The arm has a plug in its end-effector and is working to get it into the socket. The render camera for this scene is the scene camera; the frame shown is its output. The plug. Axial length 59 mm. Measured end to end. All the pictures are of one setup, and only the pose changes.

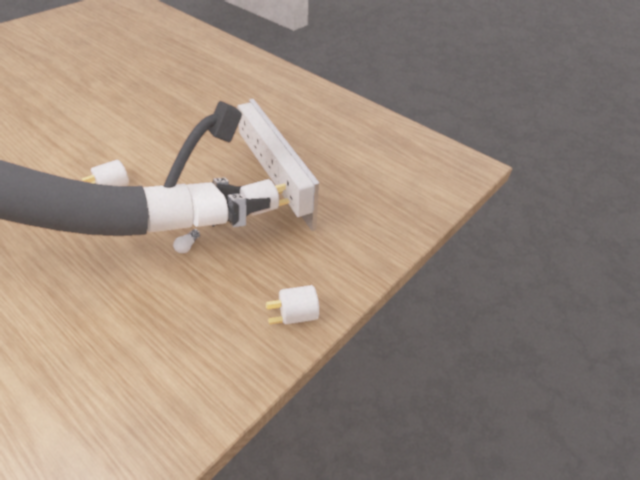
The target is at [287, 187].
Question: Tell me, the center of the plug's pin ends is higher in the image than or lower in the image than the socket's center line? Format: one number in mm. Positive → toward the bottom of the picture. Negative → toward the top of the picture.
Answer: 2.3

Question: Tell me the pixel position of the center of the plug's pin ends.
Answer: [285, 190]

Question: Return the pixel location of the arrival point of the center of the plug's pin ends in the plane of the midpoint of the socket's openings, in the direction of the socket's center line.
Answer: [287, 189]

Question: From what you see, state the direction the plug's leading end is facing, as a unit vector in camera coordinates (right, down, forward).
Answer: [0.89, -0.30, 0.35]

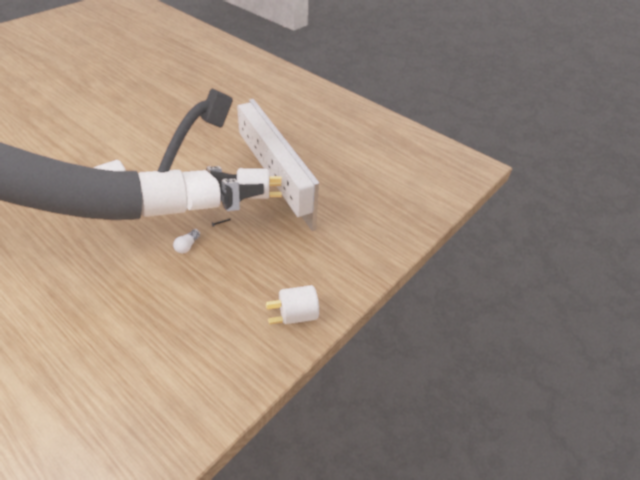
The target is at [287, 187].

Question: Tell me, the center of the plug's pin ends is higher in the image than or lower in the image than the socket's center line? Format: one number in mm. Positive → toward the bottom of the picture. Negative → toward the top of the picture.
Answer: -7.6

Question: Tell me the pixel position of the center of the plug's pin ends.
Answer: [281, 183]

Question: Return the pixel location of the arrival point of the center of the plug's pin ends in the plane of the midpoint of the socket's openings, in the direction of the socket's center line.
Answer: [285, 182]

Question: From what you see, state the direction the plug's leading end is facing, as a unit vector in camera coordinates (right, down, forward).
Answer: [0.99, -0.01, 0.11]

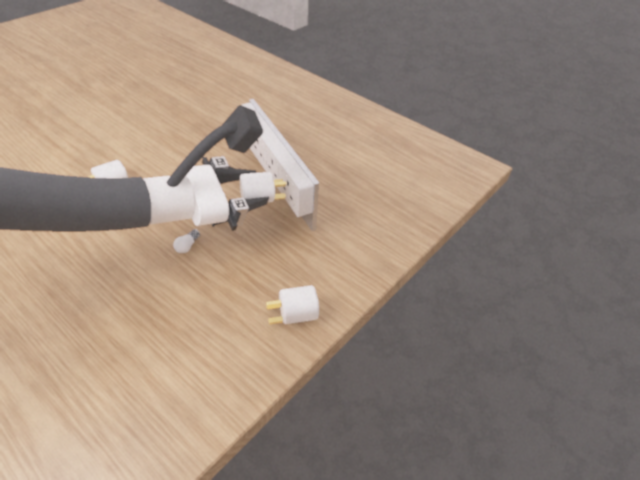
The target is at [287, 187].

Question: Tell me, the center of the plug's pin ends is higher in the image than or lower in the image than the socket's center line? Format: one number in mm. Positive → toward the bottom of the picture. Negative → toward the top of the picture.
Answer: -3.6

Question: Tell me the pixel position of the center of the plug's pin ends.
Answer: [285, 185]

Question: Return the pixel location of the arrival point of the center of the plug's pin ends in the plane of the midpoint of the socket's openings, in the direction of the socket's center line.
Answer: [287, 185]

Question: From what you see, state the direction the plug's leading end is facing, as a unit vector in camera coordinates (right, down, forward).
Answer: [0.96, -0.11, 0.24]

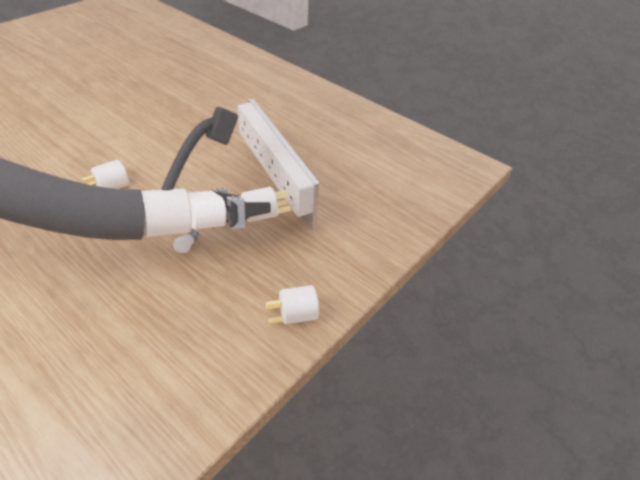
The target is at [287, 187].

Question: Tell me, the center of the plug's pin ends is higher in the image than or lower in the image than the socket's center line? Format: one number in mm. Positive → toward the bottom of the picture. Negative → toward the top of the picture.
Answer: 13.9

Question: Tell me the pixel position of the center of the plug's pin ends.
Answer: [287, 198]

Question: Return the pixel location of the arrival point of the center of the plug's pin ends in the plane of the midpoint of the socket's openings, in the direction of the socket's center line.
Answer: [294, 196]

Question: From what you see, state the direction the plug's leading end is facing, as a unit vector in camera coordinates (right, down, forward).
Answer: [0.95, -0.22, 0.20]

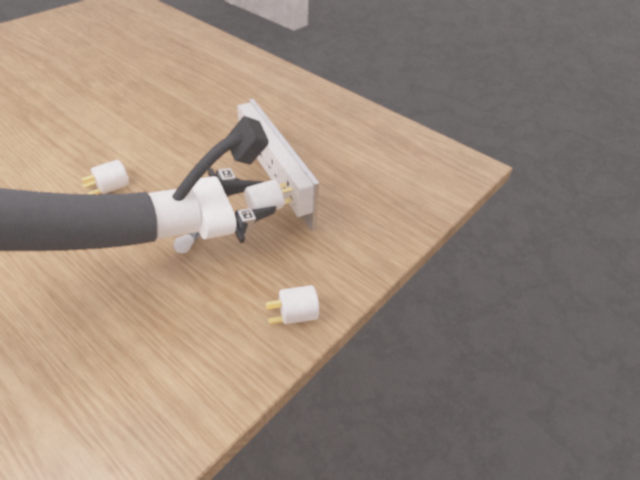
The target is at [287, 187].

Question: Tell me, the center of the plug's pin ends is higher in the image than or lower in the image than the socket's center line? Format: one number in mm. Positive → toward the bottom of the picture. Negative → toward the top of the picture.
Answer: 4.1

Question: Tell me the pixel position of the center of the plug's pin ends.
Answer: [290, 190]

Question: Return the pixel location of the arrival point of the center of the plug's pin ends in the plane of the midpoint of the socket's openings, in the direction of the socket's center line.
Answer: [291, 189]

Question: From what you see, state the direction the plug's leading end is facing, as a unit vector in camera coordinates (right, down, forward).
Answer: [0.89, -0.31, 0.34]

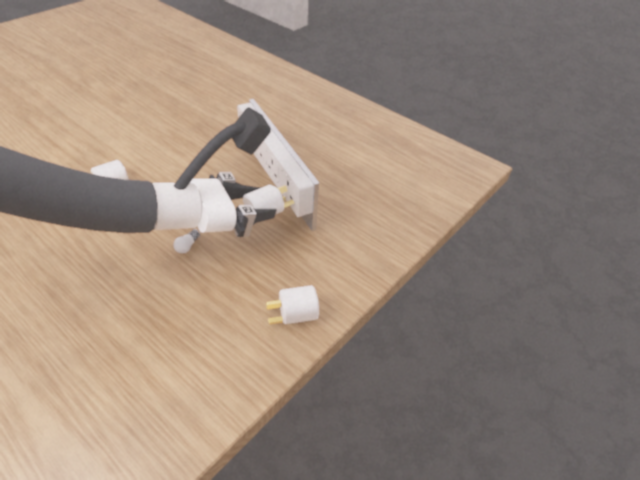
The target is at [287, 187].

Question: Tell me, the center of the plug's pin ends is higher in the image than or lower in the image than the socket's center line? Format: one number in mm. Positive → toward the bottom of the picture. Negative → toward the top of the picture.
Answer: 6.8

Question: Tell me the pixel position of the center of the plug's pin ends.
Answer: [287, 193]

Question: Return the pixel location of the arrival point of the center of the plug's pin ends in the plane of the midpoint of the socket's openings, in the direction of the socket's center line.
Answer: [290, 192]

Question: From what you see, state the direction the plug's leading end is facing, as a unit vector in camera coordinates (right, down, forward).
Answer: [0.81, -0.40, 0.44]

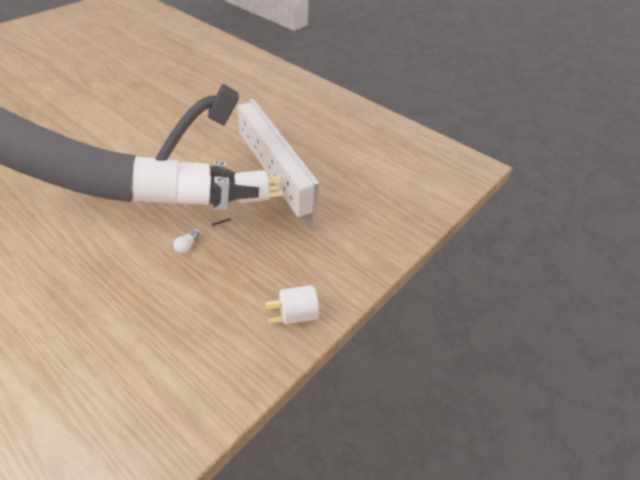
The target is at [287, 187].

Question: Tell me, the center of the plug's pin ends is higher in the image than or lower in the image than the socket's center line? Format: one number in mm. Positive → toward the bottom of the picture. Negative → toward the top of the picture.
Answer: -8.1

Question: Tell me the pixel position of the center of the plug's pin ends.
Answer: [280, 183]

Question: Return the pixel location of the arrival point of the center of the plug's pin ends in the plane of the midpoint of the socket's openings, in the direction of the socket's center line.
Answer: [287, 181]

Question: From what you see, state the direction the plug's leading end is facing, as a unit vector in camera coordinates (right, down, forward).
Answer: [0.98, -0.12, 0.18]

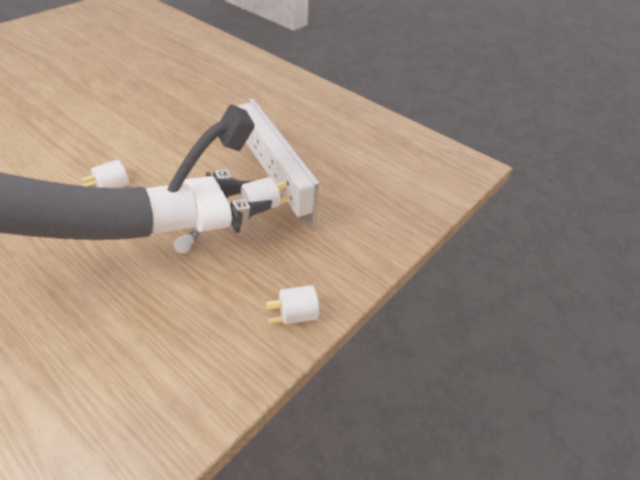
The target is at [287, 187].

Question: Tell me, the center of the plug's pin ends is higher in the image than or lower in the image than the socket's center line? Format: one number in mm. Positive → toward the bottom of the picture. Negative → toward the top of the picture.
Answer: 0.0

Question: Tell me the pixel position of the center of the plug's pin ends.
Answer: [286, 188]

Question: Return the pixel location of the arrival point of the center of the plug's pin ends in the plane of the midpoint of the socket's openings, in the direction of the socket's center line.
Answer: [287, 187]

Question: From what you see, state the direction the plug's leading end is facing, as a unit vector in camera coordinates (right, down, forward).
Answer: [0.89, -0.30, 0.35]
